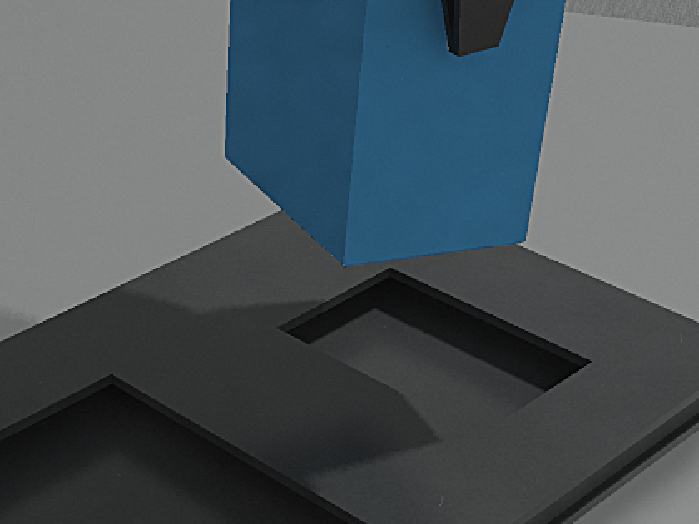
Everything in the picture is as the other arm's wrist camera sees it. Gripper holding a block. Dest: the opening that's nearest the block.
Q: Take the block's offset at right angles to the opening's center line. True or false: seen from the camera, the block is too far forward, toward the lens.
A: True
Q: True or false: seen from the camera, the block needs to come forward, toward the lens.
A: False
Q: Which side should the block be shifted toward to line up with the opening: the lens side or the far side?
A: the far side
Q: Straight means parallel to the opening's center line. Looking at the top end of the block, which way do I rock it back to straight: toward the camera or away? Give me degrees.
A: Toward the camera, 5°
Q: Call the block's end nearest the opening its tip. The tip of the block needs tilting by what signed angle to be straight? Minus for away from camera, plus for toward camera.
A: -5°
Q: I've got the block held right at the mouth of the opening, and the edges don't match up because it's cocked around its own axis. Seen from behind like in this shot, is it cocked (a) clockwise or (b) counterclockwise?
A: a
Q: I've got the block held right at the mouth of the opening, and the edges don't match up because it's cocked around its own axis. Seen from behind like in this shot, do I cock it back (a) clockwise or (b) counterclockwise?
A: b
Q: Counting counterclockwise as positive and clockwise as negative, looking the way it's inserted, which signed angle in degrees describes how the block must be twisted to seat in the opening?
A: 23°
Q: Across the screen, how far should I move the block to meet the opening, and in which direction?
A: 15.4 mm to the right
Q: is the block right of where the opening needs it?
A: no
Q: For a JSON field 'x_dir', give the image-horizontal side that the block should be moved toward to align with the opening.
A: right
